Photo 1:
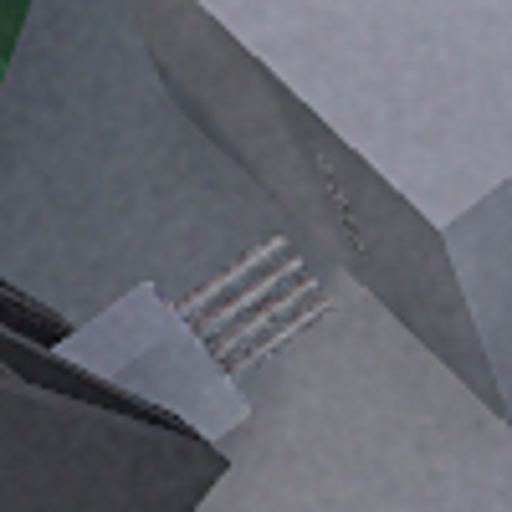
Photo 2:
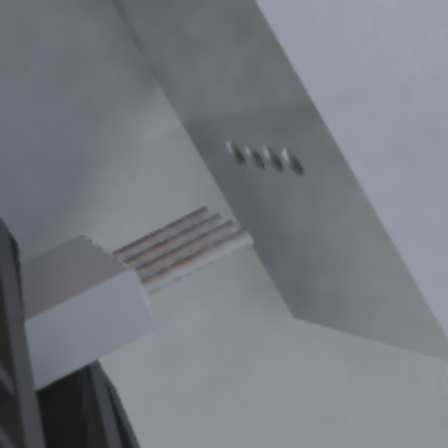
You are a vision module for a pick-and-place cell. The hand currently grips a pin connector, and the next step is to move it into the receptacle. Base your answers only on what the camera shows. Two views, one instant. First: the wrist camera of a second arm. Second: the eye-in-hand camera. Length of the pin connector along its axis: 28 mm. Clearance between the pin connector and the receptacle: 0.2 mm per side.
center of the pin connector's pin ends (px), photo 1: (306, 269)
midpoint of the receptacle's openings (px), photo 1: (342, 208)
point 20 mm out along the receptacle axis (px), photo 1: (34, 440)
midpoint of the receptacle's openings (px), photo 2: (263, 158)
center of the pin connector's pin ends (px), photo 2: (228, 224)
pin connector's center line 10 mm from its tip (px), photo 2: (65, 306)
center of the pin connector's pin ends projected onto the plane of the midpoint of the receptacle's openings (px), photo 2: (282, 187)
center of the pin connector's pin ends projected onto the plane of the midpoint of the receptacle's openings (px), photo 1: (363, 226)
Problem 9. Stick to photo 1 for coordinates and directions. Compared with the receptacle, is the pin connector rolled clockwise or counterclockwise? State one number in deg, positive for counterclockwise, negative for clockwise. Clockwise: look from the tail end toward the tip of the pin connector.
-1
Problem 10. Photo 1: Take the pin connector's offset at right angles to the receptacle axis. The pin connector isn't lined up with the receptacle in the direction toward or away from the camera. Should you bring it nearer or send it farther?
Farther
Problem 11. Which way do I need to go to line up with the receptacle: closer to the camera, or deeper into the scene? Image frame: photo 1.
Deeper into the scene.
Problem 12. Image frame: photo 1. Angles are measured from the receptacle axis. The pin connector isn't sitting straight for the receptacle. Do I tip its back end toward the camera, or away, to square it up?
Toward
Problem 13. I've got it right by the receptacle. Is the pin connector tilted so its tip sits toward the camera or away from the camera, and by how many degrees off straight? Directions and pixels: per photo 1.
Tip toward the camera, 9°
